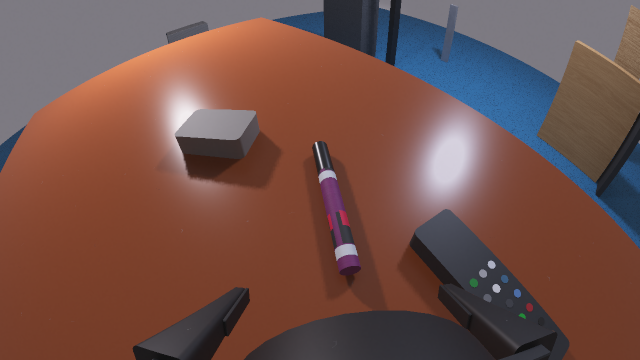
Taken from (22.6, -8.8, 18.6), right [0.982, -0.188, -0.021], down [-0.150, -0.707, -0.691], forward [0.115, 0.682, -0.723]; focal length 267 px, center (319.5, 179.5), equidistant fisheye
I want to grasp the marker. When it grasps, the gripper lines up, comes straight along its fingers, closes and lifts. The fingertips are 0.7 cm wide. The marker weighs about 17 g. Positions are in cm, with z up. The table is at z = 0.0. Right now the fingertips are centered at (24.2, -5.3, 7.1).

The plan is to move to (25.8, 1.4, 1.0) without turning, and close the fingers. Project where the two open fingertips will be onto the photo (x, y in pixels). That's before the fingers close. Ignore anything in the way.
(284, 237) and (396, 236)

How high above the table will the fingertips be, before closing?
1.0 cm

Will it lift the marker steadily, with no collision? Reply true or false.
true

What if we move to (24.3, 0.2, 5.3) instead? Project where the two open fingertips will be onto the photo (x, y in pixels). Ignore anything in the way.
(254, 221) and (395, 221)

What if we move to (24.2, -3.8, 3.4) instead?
(262, 292) and (408, 291)
